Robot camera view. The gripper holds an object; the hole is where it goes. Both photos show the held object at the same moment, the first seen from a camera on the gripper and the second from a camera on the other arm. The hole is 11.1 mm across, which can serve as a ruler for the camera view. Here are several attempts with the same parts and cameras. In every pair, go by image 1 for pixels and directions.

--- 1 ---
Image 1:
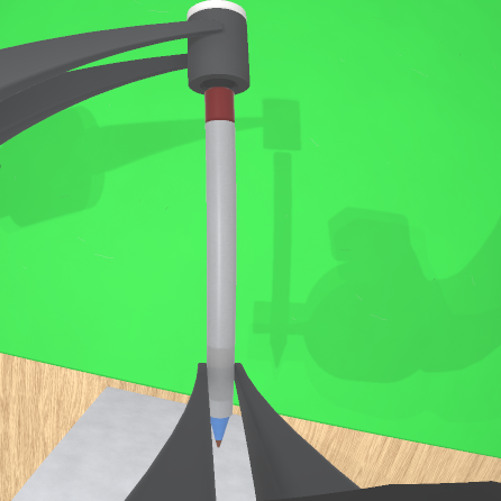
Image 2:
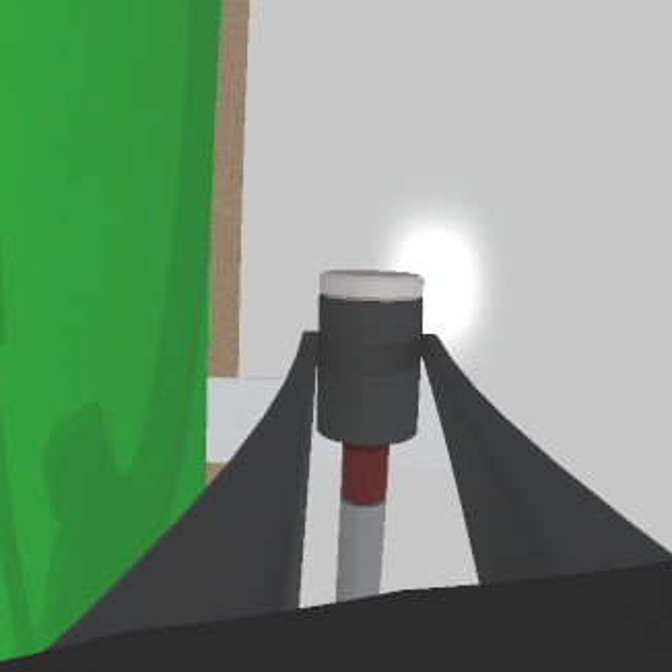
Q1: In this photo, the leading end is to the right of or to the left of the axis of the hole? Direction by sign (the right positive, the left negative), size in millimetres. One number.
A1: 0.0
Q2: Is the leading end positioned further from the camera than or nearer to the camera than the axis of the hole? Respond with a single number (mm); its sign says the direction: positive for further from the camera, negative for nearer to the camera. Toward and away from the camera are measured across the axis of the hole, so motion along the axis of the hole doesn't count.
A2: 0.0
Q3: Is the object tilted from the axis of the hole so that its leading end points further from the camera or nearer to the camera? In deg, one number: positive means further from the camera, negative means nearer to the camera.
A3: 0

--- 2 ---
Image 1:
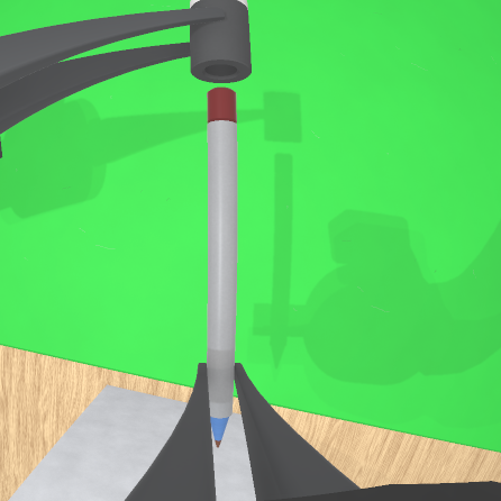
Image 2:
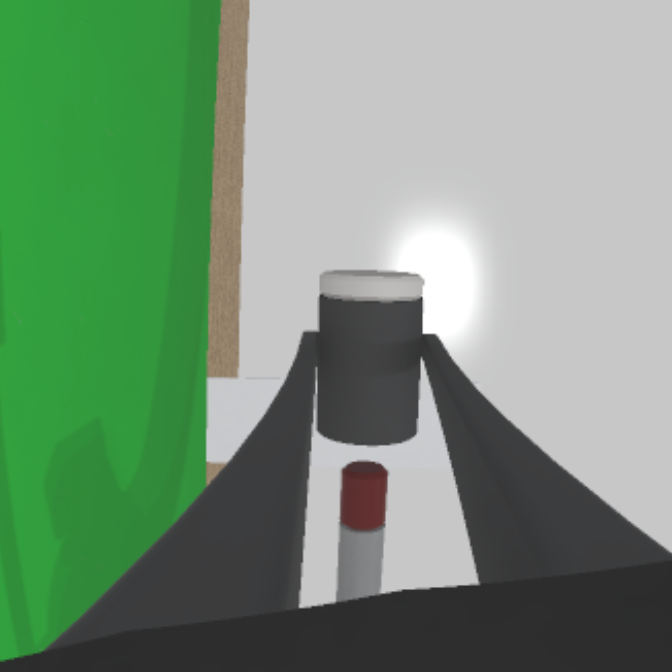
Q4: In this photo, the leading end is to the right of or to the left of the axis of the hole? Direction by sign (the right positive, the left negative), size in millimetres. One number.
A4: 0.0
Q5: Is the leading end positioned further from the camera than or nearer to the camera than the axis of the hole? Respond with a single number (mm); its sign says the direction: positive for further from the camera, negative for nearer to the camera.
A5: 0.0
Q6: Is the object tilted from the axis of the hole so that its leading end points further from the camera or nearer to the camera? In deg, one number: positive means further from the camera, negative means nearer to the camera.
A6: 0

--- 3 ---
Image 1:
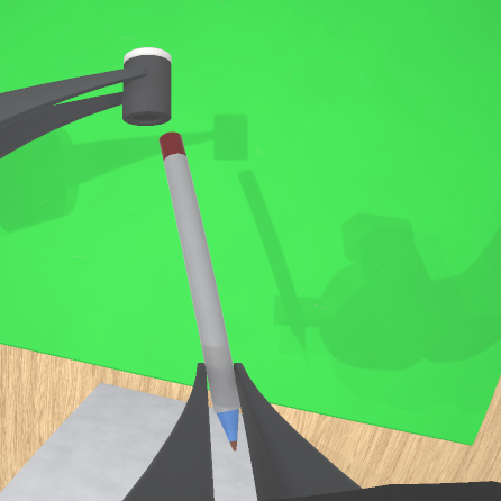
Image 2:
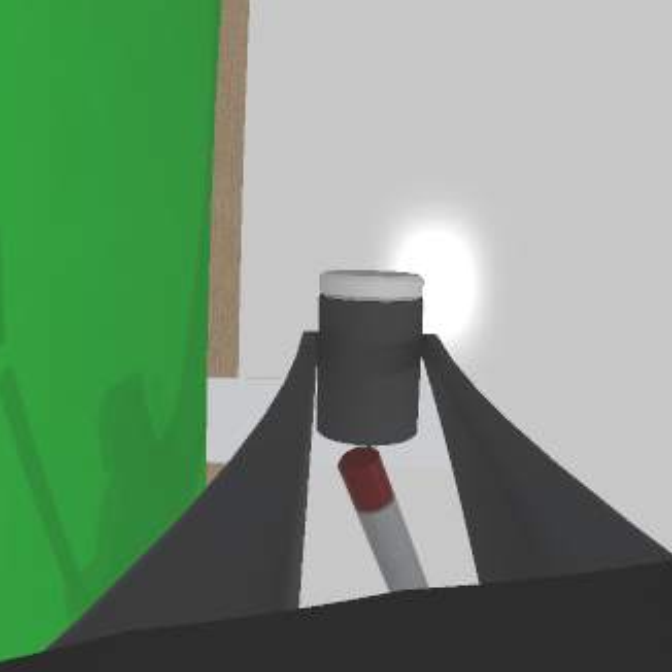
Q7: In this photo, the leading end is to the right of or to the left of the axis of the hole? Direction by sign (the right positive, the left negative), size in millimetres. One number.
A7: 9.9
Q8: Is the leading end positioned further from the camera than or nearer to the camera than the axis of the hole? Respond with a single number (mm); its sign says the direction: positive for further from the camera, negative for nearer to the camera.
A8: 0.4
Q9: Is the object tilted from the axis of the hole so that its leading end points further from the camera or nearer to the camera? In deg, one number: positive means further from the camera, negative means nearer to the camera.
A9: 22

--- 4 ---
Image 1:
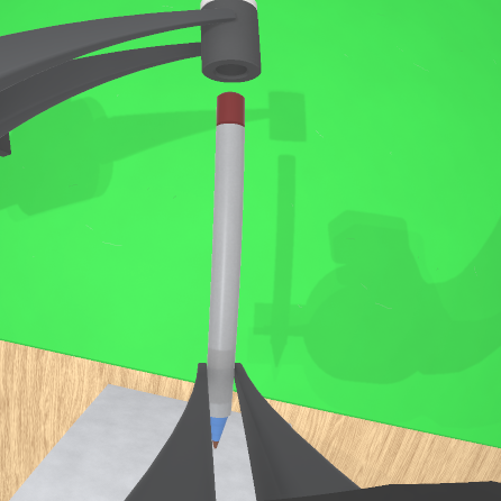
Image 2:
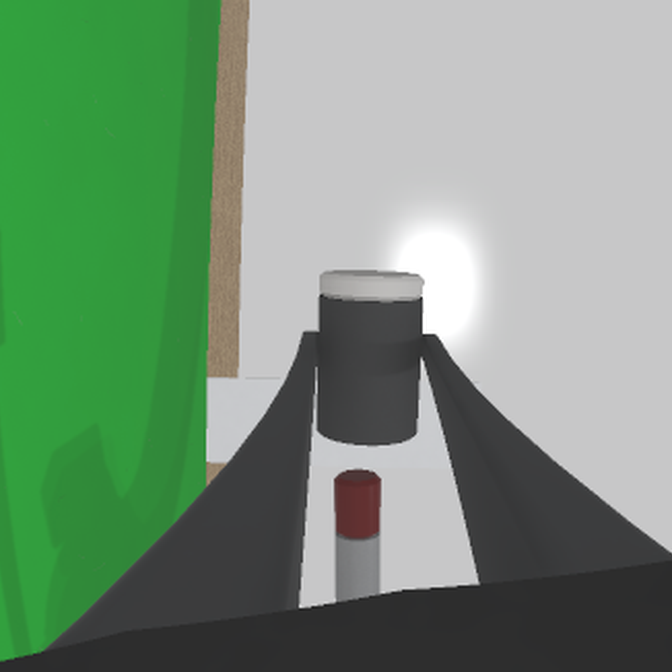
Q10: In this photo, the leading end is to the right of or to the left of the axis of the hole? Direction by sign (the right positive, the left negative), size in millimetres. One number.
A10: -0.5
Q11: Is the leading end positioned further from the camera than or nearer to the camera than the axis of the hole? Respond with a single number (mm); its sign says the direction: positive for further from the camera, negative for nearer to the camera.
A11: 1.5
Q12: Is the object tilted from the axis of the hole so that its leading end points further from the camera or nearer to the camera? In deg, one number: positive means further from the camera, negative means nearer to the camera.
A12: 3

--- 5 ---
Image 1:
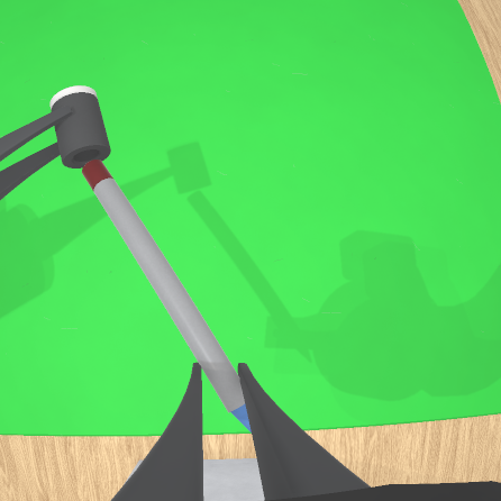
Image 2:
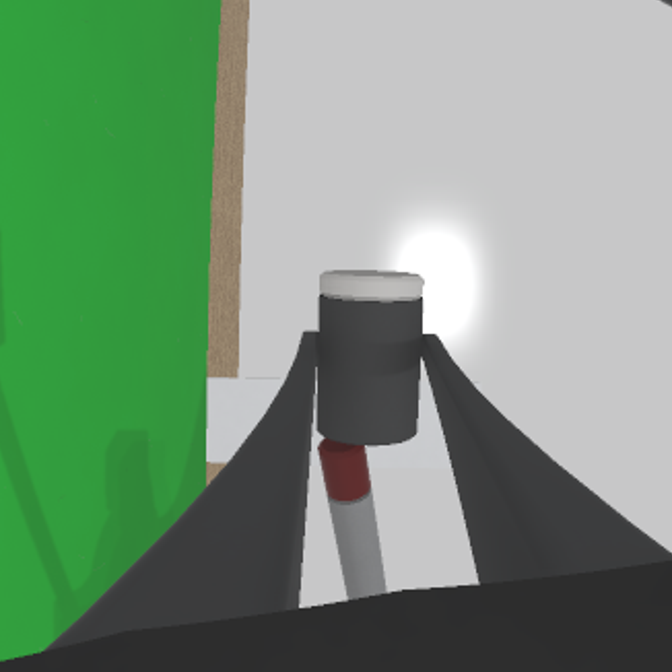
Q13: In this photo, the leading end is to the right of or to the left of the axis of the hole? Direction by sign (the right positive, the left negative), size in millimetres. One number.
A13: 1.0
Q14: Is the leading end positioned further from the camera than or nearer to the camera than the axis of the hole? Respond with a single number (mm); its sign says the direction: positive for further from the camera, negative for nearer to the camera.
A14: 5.3
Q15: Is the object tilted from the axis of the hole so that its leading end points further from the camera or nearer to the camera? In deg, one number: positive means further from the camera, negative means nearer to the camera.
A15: 14

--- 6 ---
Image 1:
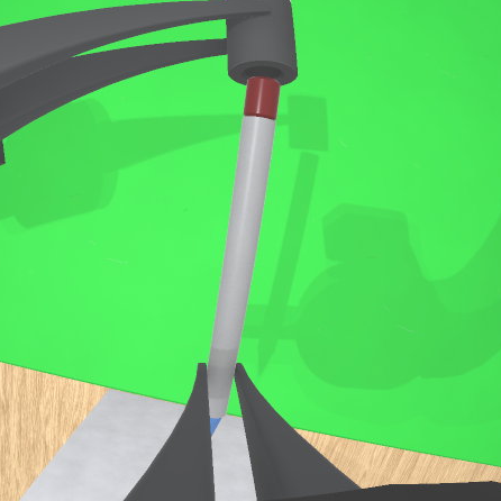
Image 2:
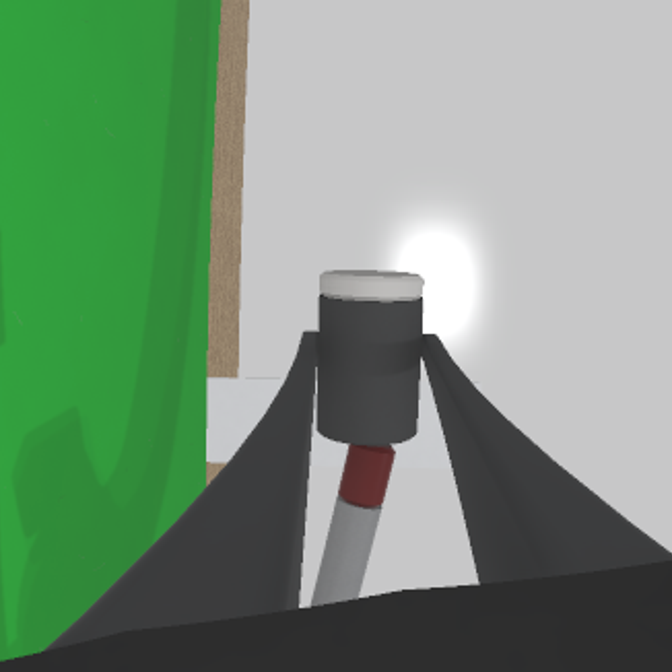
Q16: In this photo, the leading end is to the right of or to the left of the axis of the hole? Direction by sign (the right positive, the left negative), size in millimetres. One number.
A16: 0.4
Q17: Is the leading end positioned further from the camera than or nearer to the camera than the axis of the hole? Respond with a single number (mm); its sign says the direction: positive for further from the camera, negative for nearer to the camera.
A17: -1.6
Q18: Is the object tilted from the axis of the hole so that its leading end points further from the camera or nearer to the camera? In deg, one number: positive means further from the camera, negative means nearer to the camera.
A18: -10
